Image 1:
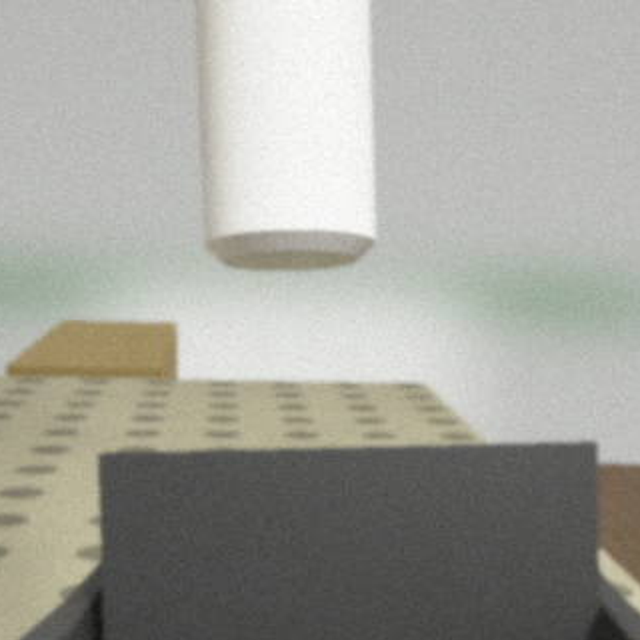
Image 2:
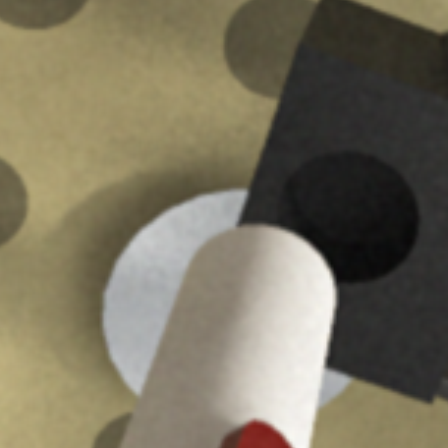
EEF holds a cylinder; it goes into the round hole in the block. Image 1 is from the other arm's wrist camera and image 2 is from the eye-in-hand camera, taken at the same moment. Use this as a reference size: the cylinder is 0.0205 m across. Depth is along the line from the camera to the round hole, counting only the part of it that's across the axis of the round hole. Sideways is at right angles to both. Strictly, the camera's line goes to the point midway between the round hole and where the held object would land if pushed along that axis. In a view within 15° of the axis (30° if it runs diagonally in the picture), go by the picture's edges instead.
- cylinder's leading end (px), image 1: [290, 261]
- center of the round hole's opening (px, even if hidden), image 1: [341, 453]
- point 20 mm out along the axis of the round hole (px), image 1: [336, 277]
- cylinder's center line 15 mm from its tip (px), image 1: [286, 133]
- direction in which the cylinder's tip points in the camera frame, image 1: [0.03, 1.00, 0.09]
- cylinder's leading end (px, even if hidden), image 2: [260, 288]
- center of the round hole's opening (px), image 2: [348, 218]
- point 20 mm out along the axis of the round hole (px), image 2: [332, 270]
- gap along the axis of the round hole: 23 mm
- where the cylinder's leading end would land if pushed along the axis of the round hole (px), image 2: [284, 226]
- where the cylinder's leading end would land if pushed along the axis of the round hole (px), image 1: [296, 456]
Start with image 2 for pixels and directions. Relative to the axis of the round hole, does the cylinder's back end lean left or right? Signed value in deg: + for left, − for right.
-2
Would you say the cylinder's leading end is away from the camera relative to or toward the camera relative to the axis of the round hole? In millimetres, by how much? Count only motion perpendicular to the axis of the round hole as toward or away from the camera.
away, 5 mm
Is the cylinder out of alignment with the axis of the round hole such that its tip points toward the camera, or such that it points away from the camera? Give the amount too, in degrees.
0°
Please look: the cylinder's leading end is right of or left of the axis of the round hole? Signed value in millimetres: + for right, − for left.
-9
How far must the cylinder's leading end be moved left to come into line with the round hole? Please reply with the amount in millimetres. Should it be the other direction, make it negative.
-9
